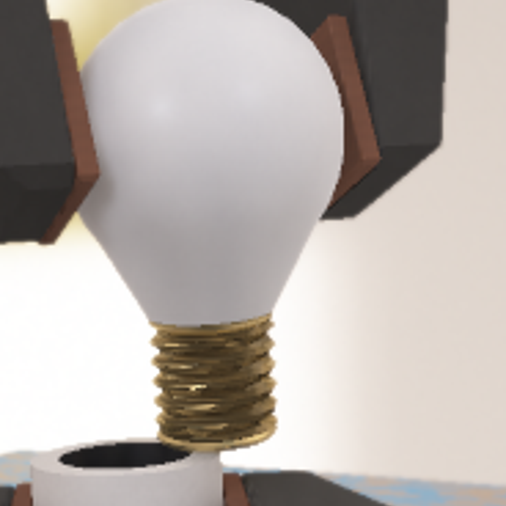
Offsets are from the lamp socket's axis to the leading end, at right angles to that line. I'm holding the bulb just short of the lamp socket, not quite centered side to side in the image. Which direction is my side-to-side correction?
Leftward.

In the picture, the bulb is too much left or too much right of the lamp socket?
Too much right

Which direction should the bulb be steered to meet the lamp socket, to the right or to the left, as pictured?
It should be steered to the left.

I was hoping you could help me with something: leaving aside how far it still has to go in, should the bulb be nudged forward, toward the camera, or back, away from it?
forward

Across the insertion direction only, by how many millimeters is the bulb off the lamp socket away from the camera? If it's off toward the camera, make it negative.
+2.8 mm

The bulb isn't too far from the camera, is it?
Yes, it is.

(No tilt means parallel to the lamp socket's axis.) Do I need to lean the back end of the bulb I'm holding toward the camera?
No.
